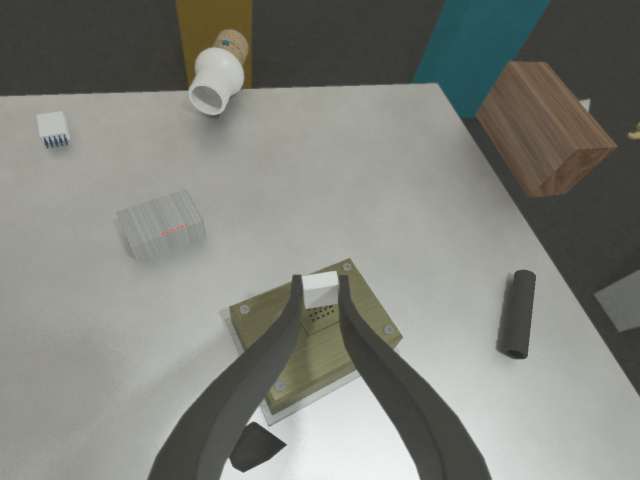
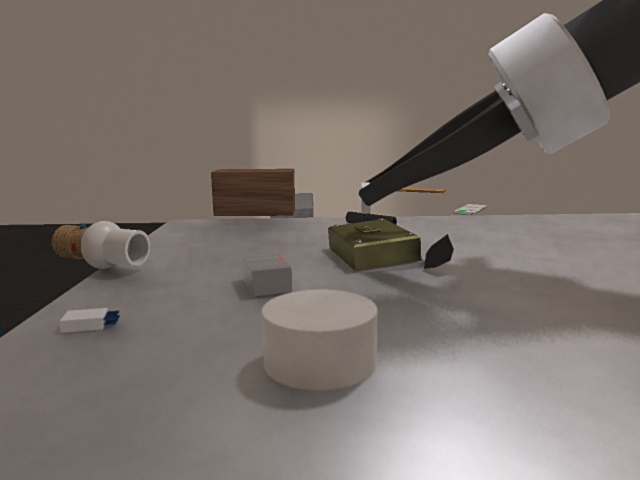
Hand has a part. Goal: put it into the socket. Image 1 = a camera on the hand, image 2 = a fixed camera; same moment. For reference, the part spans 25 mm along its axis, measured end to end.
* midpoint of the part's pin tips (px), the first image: (320, 305)
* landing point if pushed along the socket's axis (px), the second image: (366, 228)
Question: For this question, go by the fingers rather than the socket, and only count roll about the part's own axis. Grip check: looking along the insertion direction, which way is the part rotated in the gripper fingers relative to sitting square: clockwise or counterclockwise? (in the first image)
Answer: Counterclockwise
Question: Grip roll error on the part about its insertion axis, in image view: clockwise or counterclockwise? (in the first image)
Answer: counterclockwise
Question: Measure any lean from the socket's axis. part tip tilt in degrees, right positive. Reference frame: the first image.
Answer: 6
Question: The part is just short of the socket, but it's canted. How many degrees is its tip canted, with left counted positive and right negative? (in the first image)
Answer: -6°
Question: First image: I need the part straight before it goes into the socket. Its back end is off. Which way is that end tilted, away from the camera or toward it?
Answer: Toward the camera.
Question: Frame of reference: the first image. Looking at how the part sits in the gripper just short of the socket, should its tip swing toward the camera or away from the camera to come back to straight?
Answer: Its tip should swing 6° toward the camera.
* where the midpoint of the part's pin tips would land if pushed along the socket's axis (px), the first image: (318, 312)
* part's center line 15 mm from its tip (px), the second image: (365, 198)
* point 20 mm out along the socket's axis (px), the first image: (328, 292)
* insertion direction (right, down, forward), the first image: [-0.12, 0.59, 0.80]
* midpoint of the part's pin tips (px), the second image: (365, 218)
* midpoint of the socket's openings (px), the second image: (367, 227)
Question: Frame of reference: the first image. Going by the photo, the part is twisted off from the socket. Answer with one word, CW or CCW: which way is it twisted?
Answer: CW
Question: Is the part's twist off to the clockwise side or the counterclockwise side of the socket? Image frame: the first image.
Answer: clockwise
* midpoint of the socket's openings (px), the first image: (321, 313)
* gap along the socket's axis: 7.6 mm
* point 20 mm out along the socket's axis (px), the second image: (365, 200)
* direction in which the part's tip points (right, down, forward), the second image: [0.05, 0.93, 0.37]
